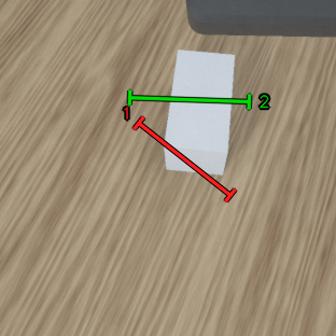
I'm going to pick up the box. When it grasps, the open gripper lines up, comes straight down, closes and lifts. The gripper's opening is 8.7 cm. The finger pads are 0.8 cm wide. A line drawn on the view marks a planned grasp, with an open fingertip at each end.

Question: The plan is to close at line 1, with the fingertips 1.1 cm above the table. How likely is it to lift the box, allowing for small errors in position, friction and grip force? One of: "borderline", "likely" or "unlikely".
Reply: unlikely
